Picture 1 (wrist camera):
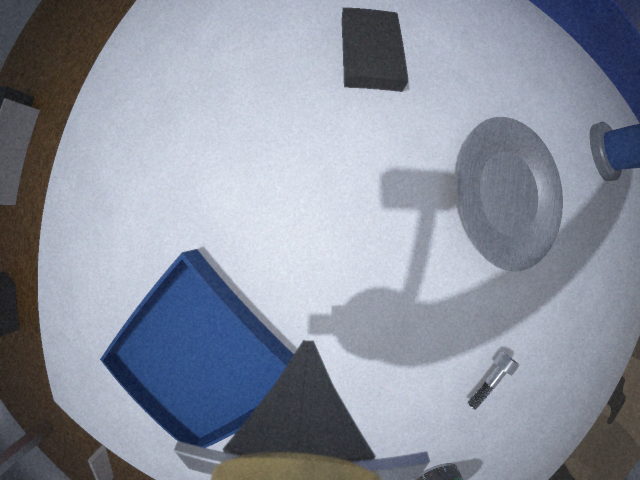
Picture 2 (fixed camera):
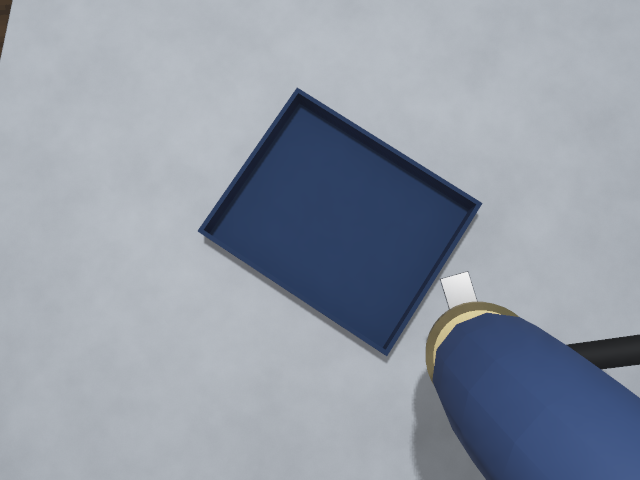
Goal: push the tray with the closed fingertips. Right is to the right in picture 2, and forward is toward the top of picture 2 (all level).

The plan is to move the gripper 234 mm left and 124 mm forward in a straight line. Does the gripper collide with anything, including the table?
No.
